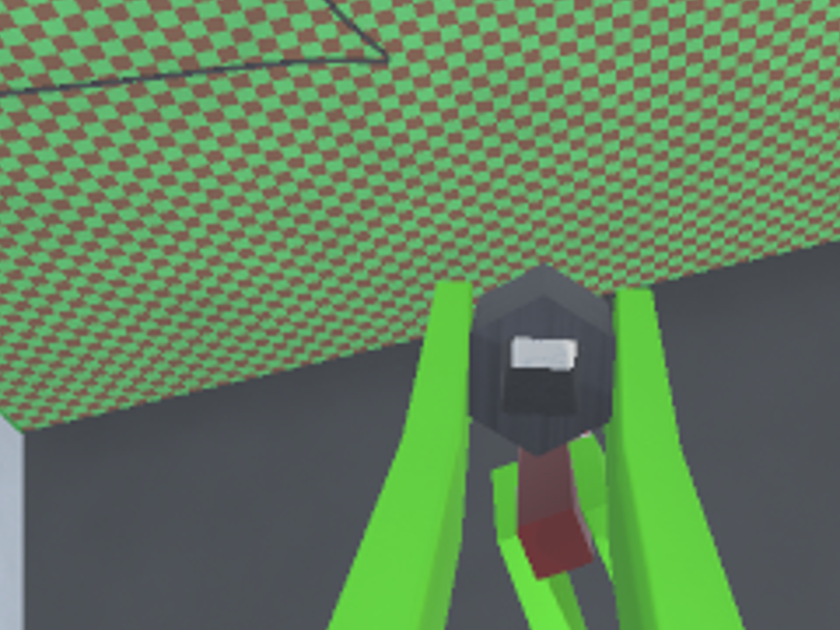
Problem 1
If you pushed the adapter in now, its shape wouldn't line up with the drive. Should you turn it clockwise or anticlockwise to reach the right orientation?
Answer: Turn it anticlockwise.
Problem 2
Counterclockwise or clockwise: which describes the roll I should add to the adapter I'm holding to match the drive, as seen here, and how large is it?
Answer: Counterclockwise, 24°.
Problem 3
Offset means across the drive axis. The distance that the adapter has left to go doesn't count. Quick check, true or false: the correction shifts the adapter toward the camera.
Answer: False
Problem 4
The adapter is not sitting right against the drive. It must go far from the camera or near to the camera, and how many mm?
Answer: Far from the camera, by 33.4 mm.
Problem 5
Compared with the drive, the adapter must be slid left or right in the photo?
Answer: Right
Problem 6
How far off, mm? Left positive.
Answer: 0.9 mm
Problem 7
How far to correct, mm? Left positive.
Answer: -0.9 mm
